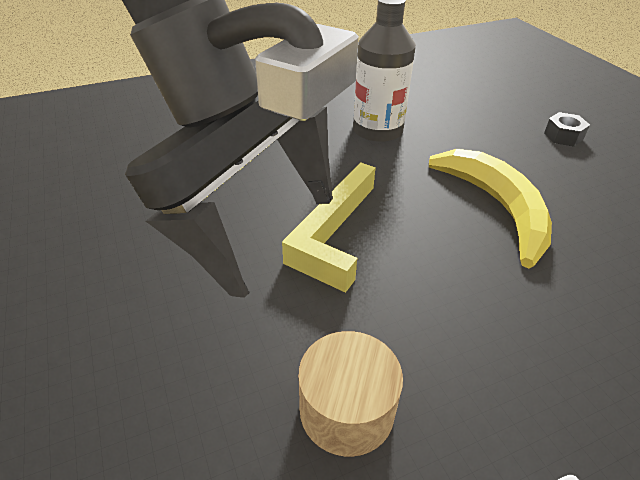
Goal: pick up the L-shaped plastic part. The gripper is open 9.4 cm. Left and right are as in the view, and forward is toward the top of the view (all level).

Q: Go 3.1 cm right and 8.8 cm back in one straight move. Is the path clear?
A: Yes
